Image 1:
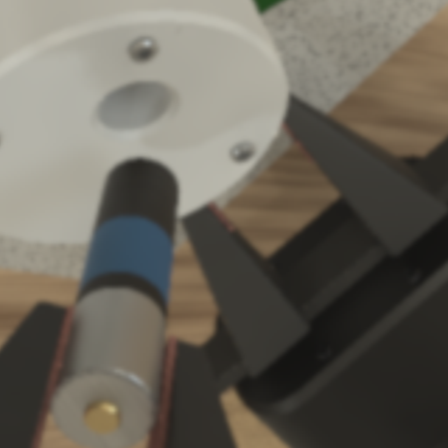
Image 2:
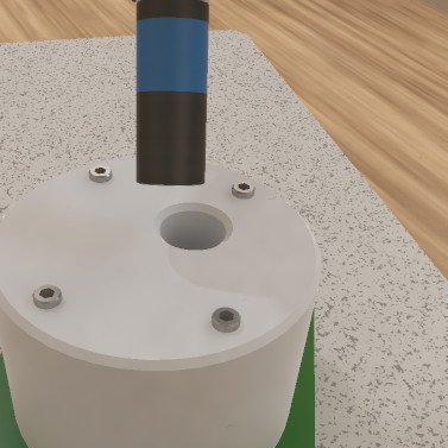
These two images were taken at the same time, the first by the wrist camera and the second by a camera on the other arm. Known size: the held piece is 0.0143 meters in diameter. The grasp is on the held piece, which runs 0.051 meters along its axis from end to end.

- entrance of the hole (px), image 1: (136, 111)
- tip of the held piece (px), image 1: (142, 189)
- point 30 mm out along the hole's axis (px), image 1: (176, 249)
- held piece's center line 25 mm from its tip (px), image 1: (126, 281)
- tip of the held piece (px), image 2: (170, 183)
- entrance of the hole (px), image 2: (193, 225)
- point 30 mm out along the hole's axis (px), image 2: (200, 101)
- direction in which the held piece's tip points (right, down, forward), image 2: [-0.02, 0.98, 0.21]
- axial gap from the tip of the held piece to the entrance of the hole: 13.2 mm
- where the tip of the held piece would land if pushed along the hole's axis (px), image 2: (168, 234)
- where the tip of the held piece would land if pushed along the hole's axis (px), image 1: (126, 133)
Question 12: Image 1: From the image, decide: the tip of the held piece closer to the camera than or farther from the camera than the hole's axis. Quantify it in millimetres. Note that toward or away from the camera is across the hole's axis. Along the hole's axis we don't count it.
5.8 mm farther
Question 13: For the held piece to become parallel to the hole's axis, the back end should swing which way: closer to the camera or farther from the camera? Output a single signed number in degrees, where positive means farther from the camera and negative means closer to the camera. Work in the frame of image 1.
26
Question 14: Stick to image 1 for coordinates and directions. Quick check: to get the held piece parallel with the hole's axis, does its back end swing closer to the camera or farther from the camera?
farther
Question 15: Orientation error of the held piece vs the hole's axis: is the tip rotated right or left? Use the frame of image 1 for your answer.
right
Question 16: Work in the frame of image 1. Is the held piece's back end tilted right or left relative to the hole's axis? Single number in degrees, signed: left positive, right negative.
14
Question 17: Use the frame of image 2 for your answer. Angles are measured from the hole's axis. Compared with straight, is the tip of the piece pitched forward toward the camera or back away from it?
The tip is pitched forward toward the camera.
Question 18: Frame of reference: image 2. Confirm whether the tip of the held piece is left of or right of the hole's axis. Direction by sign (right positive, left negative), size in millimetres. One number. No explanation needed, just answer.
-5.3
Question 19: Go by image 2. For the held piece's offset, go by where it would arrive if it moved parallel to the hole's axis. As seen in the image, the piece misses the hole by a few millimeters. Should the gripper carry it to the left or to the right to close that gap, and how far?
To the right, 5.3 mm
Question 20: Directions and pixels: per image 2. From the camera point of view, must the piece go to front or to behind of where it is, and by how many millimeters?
To behind, 3.8 mm
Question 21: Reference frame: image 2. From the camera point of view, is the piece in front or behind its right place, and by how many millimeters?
In front, 3.8 mm
